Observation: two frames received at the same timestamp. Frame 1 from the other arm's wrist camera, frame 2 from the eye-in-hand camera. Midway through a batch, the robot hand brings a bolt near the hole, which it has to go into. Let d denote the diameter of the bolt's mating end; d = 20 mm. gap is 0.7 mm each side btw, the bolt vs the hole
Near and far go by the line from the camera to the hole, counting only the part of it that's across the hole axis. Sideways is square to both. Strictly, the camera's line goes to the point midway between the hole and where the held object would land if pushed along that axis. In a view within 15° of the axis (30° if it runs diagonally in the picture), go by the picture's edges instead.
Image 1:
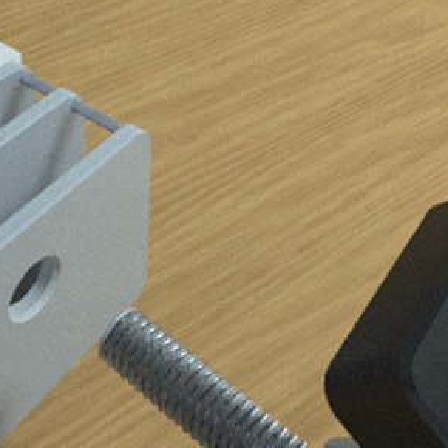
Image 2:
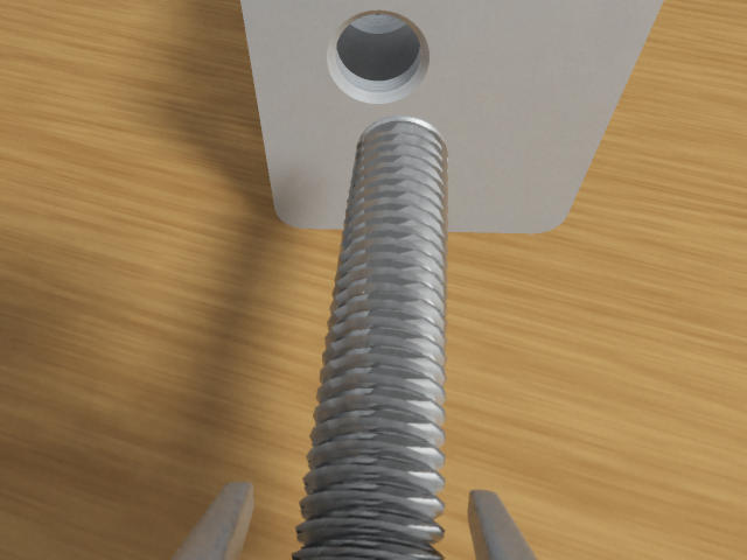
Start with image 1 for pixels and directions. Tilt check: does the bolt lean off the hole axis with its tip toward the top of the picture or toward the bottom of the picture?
up
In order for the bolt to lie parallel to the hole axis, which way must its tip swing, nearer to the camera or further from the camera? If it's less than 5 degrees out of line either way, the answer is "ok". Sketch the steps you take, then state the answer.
If it were straight, the bolt would be seen about 68° from end-on
It's seen about 65° from end-on
Its tail end leans 68 - 65 = 3° nearer to the camera, so its tip points further from the camera
=> ok
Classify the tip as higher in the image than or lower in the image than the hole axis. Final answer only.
higher
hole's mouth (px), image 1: (35, 289)
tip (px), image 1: (118, 332)
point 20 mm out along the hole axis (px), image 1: (79, 320)
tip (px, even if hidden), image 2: (401, 151)
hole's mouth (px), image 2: (378, 60)
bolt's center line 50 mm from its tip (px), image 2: (385, 355)
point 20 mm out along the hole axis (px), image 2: (378, 111)
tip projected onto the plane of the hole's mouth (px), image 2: (398, 63)
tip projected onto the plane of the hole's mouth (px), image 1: (46, 281)
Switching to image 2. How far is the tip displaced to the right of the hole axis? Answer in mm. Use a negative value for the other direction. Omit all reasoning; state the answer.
5.0
